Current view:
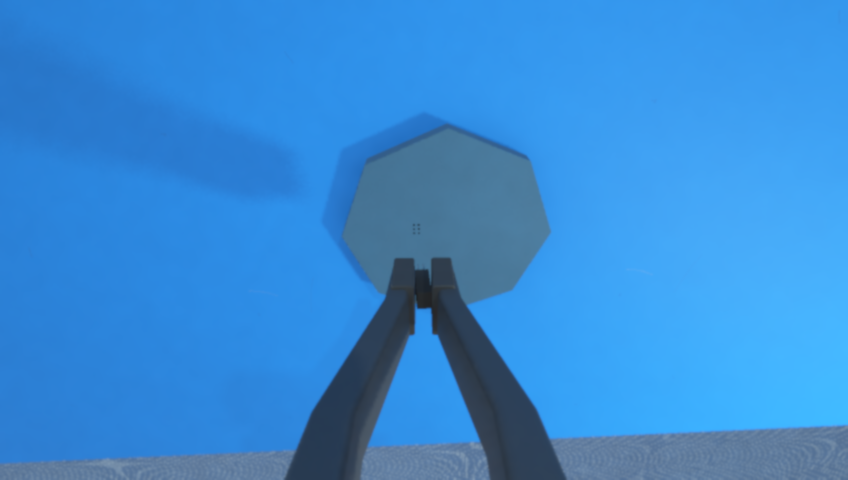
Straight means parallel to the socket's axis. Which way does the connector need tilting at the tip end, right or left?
Right
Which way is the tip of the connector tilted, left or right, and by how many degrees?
Left, 4 degrees
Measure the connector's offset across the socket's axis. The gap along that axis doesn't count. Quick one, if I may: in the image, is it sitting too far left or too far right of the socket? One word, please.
right
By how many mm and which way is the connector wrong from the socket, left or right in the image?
2.3 mm right
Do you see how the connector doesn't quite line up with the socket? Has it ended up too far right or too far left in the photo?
It's ended up too far right.
